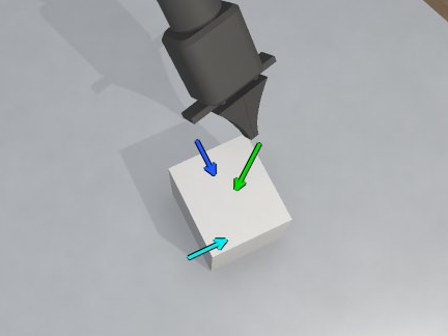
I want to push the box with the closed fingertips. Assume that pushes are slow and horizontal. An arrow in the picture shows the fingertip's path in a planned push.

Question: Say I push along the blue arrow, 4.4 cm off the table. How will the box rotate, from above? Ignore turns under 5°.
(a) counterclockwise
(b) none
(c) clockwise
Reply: b
